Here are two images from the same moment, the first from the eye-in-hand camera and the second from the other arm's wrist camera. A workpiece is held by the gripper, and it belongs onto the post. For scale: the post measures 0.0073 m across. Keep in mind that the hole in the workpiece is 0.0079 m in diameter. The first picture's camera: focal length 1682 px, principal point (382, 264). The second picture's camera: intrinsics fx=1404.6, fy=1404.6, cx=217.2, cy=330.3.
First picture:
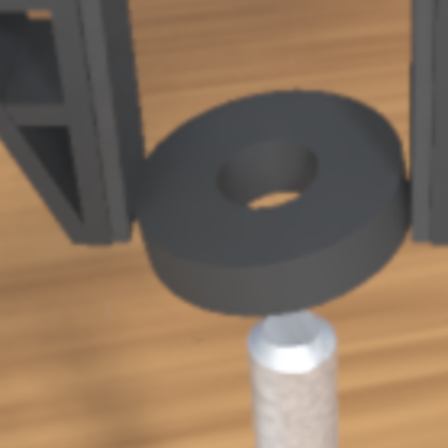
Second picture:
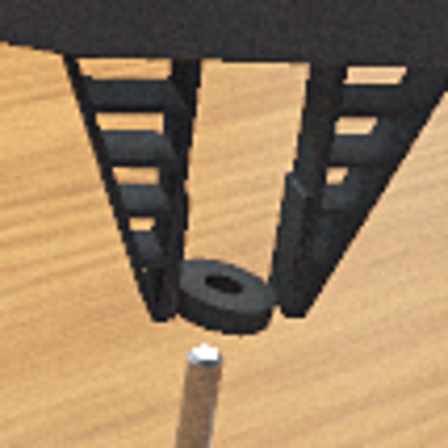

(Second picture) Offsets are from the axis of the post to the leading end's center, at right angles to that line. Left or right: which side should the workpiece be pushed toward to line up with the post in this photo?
left

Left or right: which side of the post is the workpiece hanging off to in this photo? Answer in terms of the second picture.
right

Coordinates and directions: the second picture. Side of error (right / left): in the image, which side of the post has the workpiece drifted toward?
Right

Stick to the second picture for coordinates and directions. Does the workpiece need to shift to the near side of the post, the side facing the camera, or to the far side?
far

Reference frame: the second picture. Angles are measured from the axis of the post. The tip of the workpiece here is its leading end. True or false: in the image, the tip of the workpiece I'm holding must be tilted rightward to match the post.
True

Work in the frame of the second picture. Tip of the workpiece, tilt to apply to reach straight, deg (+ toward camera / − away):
-4°

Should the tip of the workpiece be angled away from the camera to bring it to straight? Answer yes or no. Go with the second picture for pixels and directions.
yes

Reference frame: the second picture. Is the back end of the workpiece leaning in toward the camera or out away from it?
away
